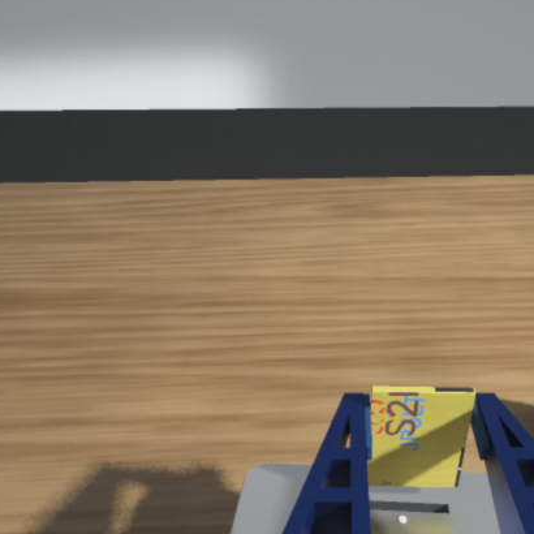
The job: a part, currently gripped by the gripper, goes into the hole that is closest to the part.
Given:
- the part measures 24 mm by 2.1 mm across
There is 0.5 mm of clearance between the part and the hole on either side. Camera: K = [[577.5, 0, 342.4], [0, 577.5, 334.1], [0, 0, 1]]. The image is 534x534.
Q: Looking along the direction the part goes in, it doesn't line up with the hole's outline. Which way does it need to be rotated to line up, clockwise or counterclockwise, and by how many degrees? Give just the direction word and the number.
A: clockwise 3.0
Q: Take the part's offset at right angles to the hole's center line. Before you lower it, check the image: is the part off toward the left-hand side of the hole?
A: No
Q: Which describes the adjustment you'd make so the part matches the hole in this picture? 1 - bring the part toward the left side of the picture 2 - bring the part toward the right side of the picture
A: 1
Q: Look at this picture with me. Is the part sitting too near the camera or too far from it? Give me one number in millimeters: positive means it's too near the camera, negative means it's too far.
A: -2.0 mm
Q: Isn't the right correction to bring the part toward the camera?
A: Yes
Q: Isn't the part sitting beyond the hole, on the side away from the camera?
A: Yes
